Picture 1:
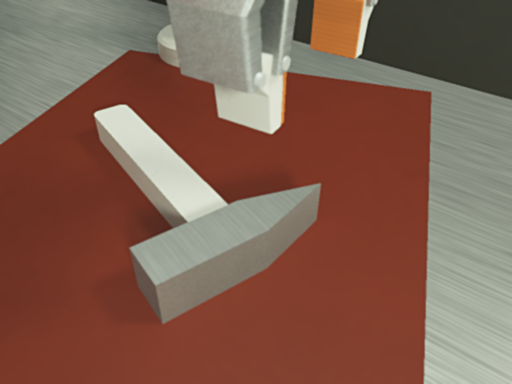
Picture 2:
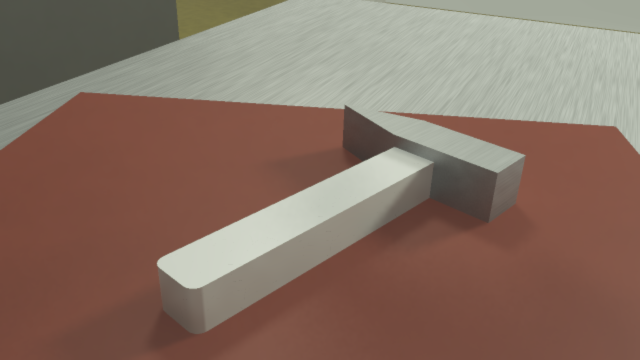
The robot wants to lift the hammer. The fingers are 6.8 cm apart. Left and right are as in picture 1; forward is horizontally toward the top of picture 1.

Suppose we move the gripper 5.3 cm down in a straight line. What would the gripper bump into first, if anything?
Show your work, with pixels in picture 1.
Path of the gripper's tip: (298, 80) to (291, 181)
Height above the table: 10.5 cm to 5.2 cm
Nothing is in the way.
Answer: Nothing
